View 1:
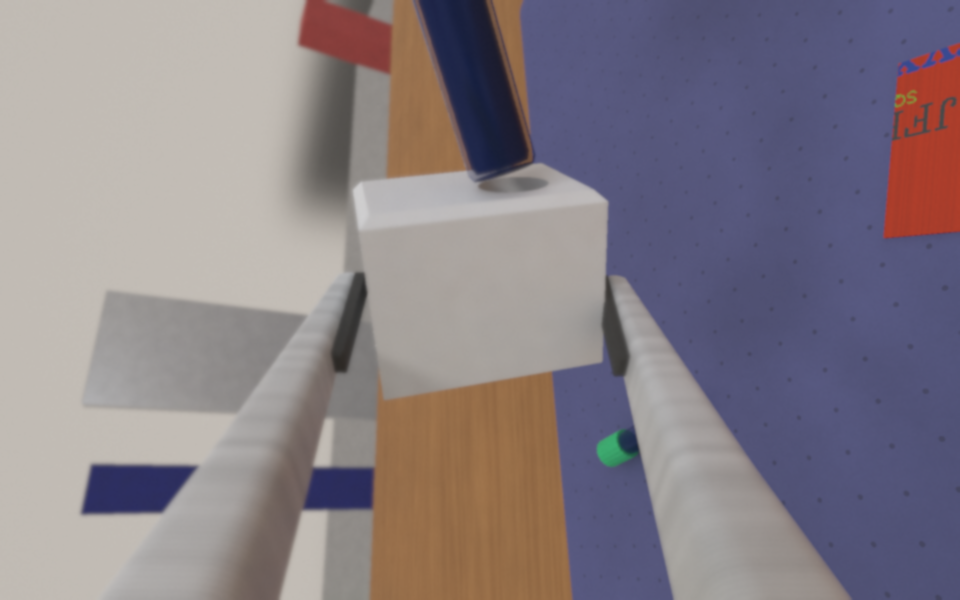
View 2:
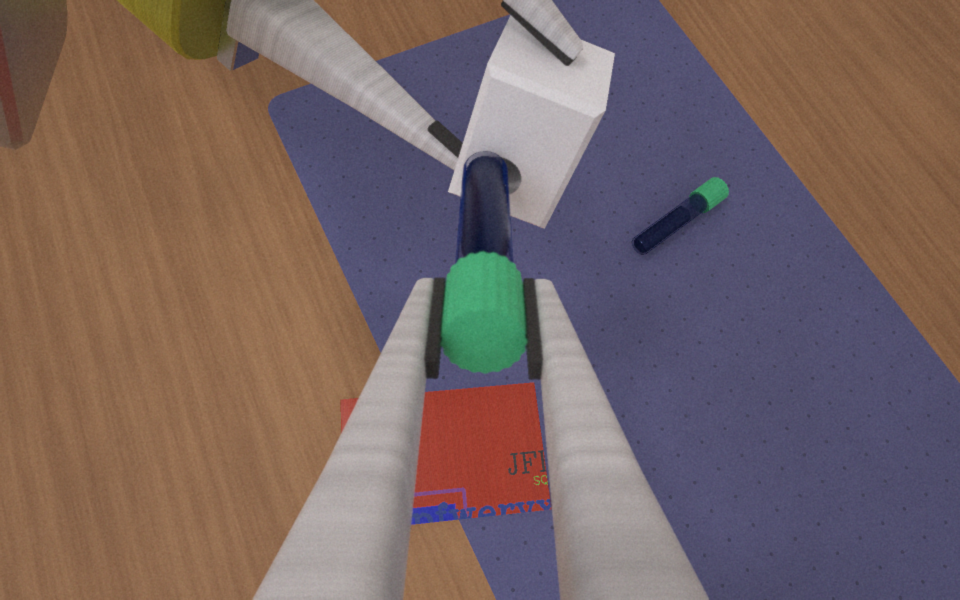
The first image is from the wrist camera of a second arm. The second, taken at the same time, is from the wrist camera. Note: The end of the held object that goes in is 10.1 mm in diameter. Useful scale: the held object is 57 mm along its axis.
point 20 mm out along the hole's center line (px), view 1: [508, 40]
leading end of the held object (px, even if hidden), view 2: [485, 170]
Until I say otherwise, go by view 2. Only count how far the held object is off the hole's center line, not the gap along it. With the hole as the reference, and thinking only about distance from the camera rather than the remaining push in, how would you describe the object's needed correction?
Further from the camera
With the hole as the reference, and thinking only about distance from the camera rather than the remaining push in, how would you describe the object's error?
Closer to the camera than the target
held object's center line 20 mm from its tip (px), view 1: [460, 27]
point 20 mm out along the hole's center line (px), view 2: [478, 232]
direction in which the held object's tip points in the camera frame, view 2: [0.01, -0.62, 0.79]
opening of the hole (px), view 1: [513, 184]
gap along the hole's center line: 2.7 mm
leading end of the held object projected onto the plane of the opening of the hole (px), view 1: [504, 190]
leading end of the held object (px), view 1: [503, 172]
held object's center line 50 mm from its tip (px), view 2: [484, 312]
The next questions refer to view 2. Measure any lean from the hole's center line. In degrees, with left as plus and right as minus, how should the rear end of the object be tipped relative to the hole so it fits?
+9°
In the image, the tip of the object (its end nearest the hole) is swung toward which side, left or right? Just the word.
left
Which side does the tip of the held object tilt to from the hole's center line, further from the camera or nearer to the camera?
further
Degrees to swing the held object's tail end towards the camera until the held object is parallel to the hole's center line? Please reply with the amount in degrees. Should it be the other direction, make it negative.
-13
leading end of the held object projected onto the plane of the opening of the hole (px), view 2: [487, 163]
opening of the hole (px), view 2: [498, 176]
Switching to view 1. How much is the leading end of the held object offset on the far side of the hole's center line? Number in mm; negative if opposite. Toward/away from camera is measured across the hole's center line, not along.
-3.8
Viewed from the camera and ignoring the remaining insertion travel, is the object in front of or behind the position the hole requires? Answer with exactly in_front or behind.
in_front
